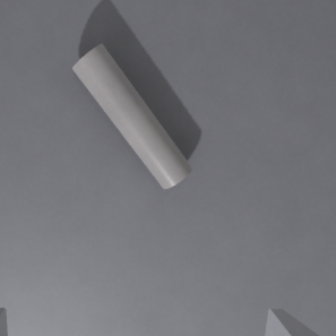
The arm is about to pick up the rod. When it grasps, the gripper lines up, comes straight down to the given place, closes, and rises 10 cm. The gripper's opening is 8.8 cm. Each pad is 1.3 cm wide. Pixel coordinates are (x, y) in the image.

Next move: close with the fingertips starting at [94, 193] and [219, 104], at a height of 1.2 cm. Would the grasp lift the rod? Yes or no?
Yes
